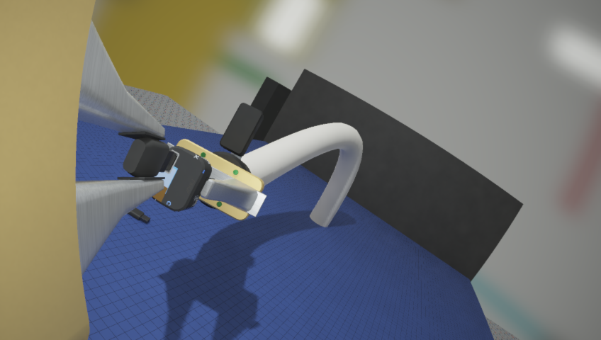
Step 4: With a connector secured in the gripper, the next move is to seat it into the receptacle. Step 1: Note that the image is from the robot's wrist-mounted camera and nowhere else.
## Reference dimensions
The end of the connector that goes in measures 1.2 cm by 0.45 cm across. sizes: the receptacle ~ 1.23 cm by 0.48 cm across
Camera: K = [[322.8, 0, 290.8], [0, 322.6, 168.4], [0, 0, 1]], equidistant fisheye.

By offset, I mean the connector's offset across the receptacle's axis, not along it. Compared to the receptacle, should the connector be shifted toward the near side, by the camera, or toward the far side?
Toward the far side, 5 mm.
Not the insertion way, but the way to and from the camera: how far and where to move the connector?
5 mm farther from the camera
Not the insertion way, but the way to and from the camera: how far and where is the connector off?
5 mm too close to the camera
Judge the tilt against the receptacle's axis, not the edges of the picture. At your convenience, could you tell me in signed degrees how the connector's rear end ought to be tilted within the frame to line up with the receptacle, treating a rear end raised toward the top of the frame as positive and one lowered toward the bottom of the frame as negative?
+2°
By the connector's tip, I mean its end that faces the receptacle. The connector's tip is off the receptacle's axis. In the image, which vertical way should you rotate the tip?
Down
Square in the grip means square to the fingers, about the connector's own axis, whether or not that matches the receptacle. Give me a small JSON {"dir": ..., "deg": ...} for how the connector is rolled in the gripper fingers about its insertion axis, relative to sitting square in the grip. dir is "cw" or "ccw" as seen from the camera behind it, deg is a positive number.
{"dir": "cw", "deg": 28}
